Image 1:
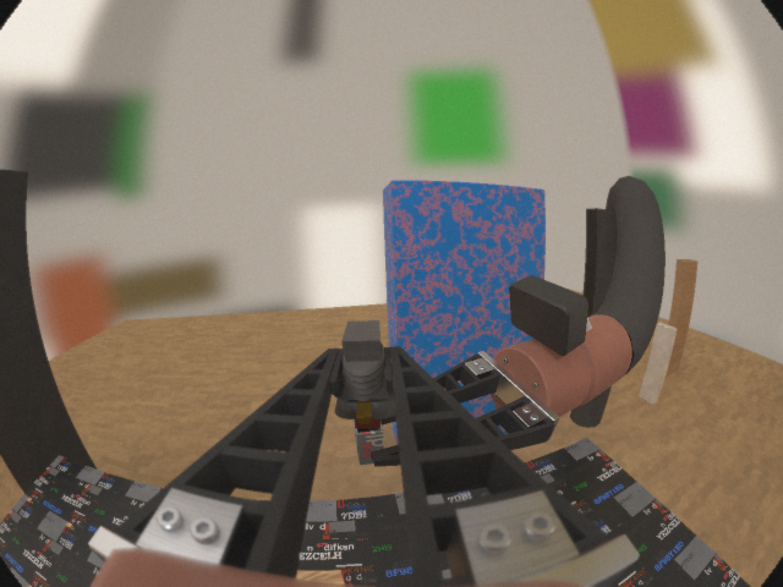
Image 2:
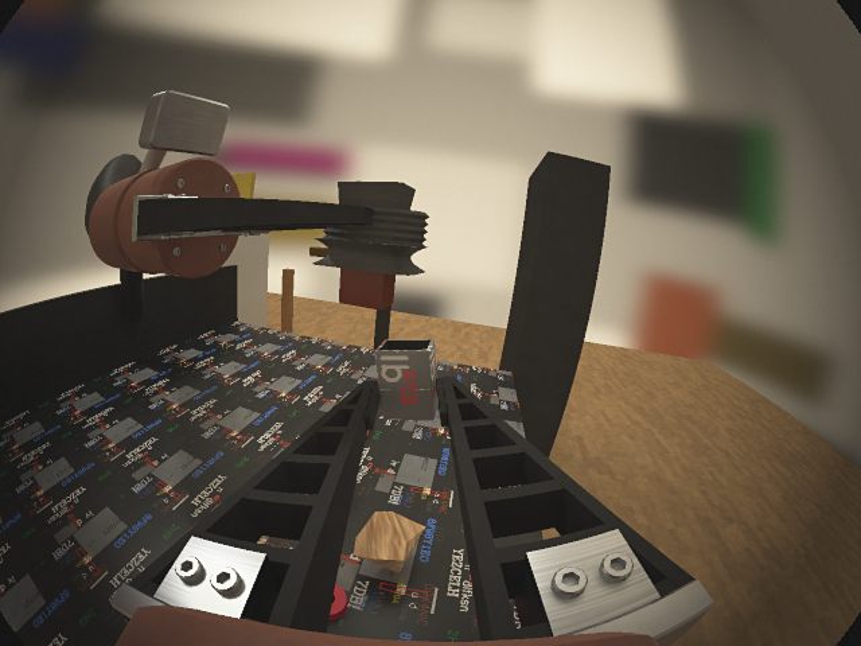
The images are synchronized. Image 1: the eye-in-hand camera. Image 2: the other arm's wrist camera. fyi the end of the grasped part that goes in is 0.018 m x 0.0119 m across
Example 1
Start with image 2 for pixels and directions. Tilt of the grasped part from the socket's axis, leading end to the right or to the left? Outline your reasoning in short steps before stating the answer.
Leading end at (366, 304)
30 mm back along its center line: (372, 226)
If it were straight, that would be at (360, 226)
The difference has a component of 12.5 px to the right
At about 2.64 px/mm, that's 12.5 / 2.64 = 4.7 mm
Its tail end leans asin(4.7 / 30) = 9° that way, so its leading end points to the left
So: Left
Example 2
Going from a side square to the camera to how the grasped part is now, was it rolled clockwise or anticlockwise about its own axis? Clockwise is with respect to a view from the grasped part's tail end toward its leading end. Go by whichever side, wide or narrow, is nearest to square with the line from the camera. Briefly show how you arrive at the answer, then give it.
Across its leading end, its midline runs from (347, 300) to (386, 307)
Square to the camera, that would run from (344, 302) to (387, 305)
So it's rolled about 26° clockwise
So: Clockwise
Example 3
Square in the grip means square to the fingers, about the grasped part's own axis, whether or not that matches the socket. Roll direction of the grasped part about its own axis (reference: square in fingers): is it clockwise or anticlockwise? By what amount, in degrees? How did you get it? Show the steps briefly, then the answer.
Across its leading end, its midline runs from (347, 300) to (386, 307)
Square in the fingers, that would run from (347, 300) to (386, 307)
So it's rolled about 0°
So: 0°
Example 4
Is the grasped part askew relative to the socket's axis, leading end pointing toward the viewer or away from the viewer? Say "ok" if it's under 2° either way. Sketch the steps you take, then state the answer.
If it were straight, the grasped part would be seen about 81° from end-on
It's seen about 77° from end-on
Its tail end leans 81 - 77 = 4° toward the viewer, so its leading end points away from the viewer
So: Away
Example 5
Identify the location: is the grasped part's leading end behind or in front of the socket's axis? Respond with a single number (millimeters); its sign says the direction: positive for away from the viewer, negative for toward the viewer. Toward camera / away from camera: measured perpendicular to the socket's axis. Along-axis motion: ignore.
4.3
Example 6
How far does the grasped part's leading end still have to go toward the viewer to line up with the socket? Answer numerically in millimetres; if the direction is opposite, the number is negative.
4.3
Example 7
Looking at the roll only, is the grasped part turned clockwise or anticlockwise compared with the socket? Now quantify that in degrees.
Clockwise, 8°
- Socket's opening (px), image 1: (366, 419)
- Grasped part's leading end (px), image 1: (368, 417)
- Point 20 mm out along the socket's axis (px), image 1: (364, 393)
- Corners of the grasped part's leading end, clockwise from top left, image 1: (357, 408), (379, 407), (380, 428), (355, 428)
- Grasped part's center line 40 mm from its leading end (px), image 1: (363, 342)
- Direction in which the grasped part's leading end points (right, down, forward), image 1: [0.02, 0.98, 0.21]
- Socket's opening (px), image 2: (405, 344)
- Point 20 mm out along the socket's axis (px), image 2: (401, 293)
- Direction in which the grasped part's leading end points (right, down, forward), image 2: [-0.11, 0.96, 0.26]
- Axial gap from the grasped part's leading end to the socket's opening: 16.6 mm
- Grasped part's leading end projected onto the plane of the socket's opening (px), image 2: (370, 345)
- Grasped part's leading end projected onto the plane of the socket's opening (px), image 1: (370, 438)
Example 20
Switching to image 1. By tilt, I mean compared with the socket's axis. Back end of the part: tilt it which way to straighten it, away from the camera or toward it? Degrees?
Toward the camera, 10°
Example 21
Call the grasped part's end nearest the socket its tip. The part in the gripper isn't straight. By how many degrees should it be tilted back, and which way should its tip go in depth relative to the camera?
10°, tip away from the camera
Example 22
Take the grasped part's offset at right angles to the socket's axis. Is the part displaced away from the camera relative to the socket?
No
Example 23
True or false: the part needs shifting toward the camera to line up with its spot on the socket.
False
